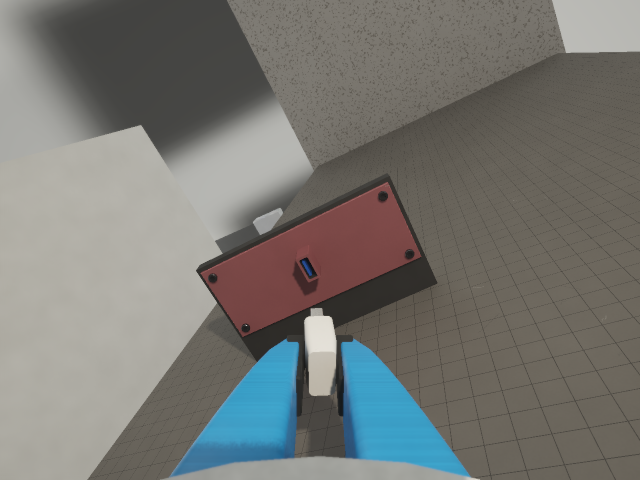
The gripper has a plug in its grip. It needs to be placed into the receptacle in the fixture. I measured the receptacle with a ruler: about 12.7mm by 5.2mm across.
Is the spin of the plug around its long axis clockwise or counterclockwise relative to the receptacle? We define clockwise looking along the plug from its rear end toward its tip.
Clockwise
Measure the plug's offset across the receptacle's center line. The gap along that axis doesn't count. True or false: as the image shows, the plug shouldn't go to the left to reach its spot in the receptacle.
False
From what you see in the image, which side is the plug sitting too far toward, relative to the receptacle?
The right
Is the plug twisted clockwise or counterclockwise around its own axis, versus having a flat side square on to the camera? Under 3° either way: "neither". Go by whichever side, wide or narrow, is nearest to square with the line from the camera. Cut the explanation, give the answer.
Clockwise
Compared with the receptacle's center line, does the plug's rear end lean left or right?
Right
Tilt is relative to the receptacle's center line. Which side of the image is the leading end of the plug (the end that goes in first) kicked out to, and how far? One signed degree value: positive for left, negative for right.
3.7°
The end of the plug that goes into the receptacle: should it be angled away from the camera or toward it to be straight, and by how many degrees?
Toward the camera, 1.9°
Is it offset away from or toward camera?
Toward
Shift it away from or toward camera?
Away
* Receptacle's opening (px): (308, 268)
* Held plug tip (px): (316, 321)
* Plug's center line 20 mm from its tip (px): (319, 352)
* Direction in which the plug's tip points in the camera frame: [-0.07, -0.31, 0.95]
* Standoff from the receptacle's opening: 66.4 mm
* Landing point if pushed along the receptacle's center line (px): (317, 256)
